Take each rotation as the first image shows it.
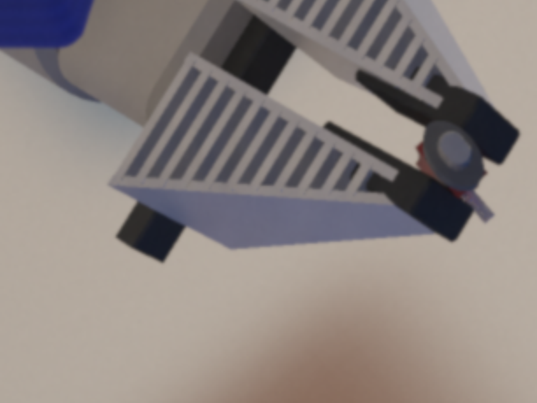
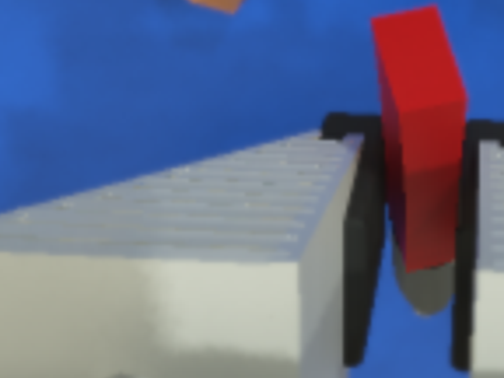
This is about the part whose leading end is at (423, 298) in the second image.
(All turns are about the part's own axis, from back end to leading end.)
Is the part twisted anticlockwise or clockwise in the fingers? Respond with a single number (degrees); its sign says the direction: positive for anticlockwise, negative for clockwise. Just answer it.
-18
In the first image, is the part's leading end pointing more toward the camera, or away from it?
toward
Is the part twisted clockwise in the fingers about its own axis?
yes
